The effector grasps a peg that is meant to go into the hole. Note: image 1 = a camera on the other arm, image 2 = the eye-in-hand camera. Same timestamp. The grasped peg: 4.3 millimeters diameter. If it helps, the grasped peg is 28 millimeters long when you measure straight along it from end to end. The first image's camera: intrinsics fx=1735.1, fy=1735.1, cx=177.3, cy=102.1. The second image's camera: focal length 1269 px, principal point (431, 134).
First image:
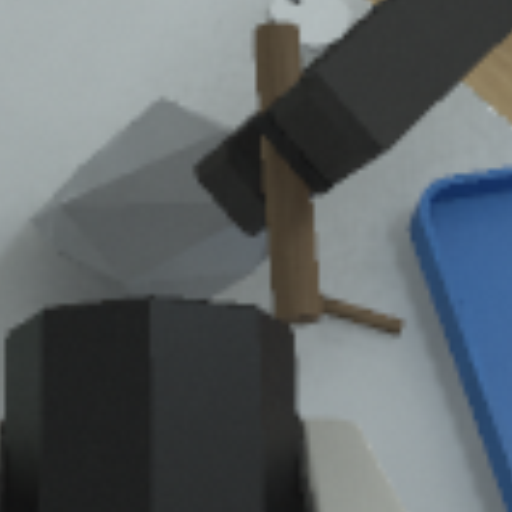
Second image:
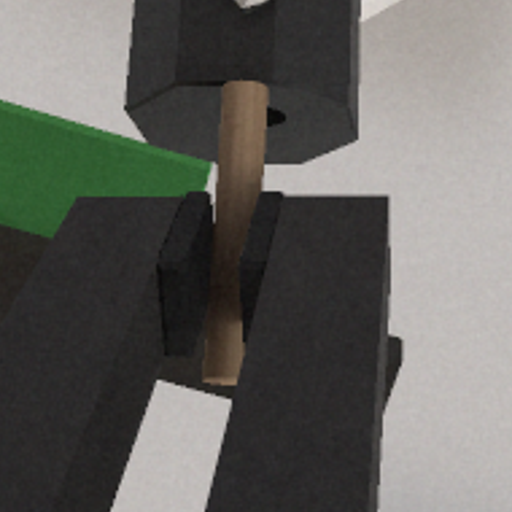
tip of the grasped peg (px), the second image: (245, 88)
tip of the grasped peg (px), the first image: (298, 320)
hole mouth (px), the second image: (259, 116)
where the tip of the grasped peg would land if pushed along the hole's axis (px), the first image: (298, 333)
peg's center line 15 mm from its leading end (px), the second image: (236, 239)

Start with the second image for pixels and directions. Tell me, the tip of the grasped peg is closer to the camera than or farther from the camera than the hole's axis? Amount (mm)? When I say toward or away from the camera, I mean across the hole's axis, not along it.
10 mm closer

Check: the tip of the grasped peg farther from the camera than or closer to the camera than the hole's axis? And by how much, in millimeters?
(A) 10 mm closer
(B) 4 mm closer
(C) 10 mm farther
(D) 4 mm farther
A
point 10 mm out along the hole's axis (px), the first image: (191, 215)
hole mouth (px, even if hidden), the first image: (192, 325)

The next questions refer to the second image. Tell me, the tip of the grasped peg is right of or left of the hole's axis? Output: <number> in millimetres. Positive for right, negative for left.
-2

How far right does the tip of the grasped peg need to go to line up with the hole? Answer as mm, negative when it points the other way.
+2
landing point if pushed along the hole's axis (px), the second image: (246, 77)

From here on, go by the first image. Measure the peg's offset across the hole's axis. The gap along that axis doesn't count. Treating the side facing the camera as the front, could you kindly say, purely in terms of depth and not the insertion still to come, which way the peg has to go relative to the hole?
Toward the front

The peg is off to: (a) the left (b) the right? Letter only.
b

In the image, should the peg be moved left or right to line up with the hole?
Left
